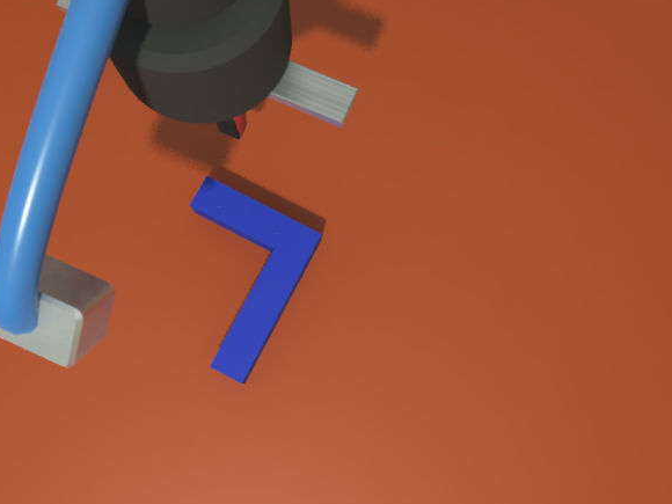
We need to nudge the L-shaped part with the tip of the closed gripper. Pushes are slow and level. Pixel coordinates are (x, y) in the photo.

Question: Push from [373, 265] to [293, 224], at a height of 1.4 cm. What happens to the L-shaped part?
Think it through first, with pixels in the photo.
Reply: In the photo, it goes mostly left.
The center of mass is at [258, 269].
The push's line passes above the center of mass.
Pushing left, above the center of mass, turns it counterclockwise.
Answer: It slides, and turns counterclockwise by about 20° (seen from above).
